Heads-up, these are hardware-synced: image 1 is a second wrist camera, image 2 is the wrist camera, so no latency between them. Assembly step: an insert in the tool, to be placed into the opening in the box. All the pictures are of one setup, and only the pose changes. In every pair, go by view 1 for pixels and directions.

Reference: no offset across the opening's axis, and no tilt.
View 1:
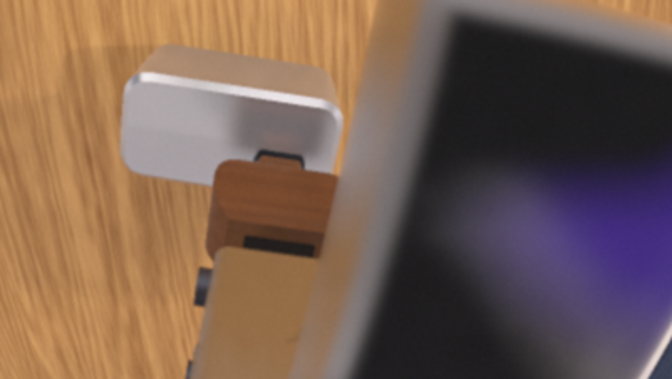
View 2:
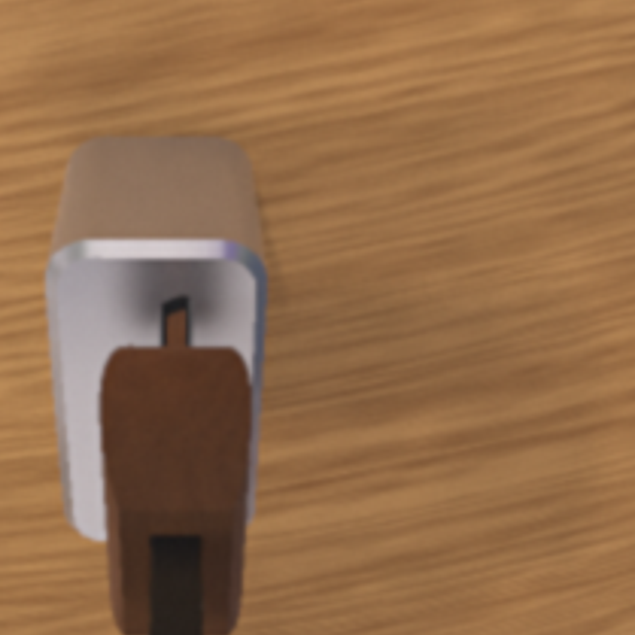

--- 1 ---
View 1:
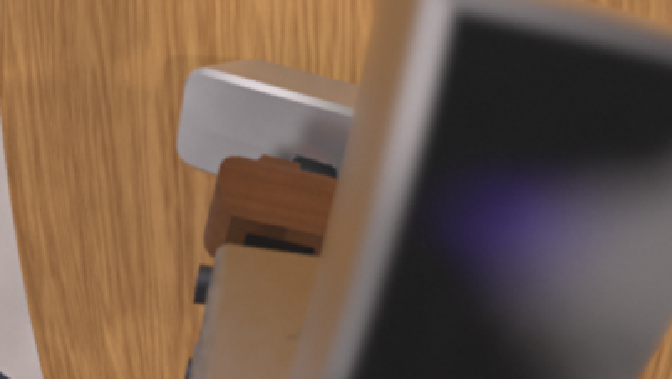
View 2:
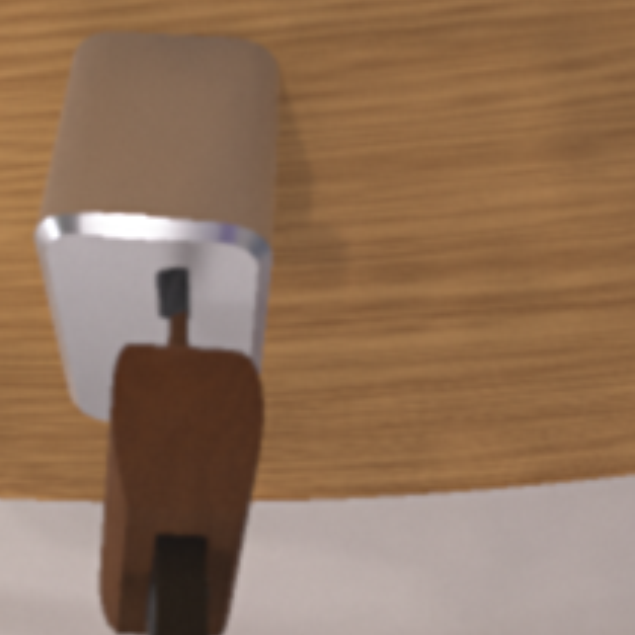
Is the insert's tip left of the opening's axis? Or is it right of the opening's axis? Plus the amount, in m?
left, 0.0085 m
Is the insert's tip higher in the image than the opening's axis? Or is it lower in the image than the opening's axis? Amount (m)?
higher, 0.0012 m
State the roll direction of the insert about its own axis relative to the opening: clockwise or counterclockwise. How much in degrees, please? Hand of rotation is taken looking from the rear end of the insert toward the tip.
clockwise, 5°
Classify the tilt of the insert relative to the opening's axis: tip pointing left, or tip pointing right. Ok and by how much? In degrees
left, 23°
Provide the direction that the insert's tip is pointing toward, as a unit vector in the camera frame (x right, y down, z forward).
[0.04, -0.33, 0.94]

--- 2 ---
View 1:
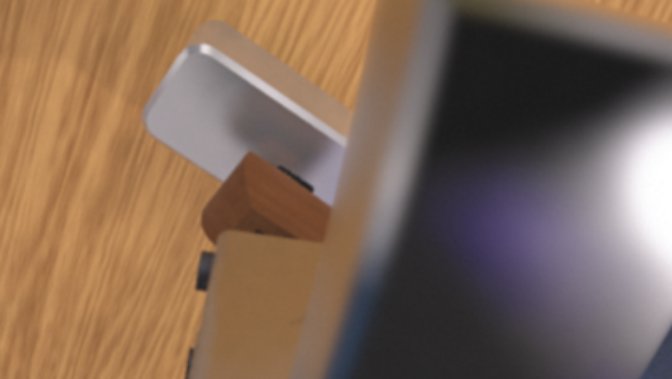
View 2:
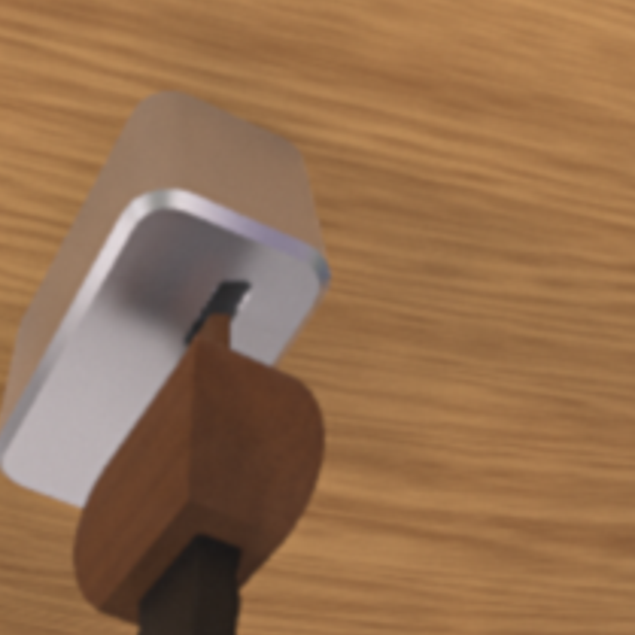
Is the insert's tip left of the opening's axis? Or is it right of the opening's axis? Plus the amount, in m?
left, 0.0034 m
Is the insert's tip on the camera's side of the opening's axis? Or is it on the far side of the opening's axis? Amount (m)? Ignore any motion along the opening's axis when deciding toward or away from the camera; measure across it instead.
camera's side, 0.0024 m
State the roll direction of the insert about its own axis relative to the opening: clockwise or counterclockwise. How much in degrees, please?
clockwise, 1°
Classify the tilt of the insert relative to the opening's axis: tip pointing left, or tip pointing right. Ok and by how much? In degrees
0°
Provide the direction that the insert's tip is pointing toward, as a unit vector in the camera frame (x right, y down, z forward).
[0.04, -0.28, 0.96]
